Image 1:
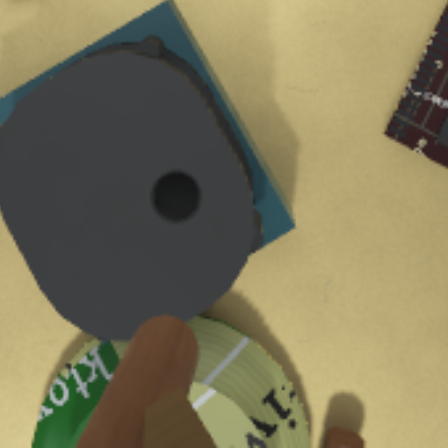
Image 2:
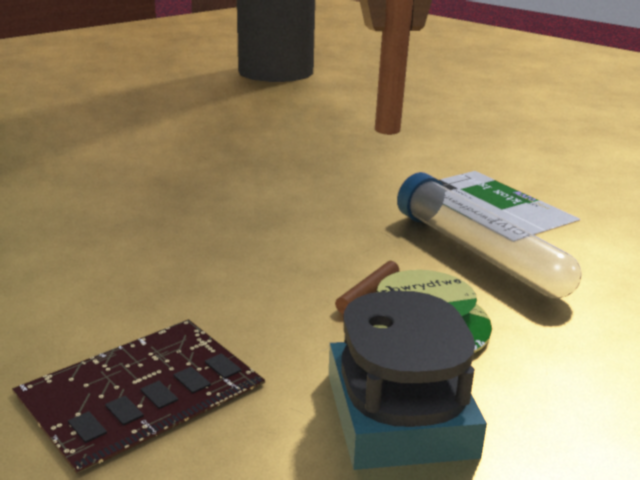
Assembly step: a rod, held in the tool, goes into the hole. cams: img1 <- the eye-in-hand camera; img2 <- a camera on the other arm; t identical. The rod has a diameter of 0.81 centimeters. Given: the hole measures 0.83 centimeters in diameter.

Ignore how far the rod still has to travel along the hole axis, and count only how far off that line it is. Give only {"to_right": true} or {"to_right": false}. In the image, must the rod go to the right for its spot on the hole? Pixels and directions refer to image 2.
{"to_right": true}

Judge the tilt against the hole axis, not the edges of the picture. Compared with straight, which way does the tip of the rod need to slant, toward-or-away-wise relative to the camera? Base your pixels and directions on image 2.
Toward the camera

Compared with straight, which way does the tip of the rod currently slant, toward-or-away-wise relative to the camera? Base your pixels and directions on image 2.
Away from the camera

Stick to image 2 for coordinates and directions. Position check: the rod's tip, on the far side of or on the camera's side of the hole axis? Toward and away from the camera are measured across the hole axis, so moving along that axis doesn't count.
far side

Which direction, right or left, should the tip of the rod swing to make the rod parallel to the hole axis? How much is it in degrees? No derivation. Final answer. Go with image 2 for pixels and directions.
right, 1°
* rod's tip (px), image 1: (164, 352)
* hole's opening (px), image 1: (176, 196)
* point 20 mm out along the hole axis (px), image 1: (168, 225)
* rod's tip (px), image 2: (387, 129)
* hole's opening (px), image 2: (381, 320)
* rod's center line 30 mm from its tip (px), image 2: (395, 33)
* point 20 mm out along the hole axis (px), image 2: (384, 270)
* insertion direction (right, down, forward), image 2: [-0.03, 0.89, 0.45]
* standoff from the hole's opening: 68.1 mm
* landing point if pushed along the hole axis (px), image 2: (374, 315)
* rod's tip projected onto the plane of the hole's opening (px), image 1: (193, 208)
